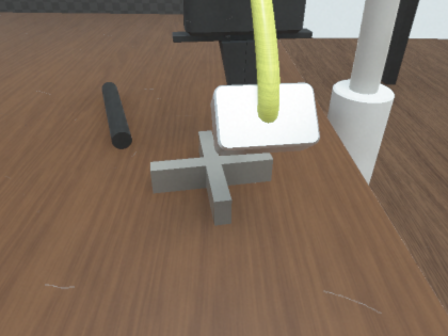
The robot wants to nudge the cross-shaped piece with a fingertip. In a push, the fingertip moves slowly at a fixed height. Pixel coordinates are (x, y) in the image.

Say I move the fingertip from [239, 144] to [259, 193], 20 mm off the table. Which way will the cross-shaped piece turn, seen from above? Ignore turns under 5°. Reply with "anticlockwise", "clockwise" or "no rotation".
clockwise
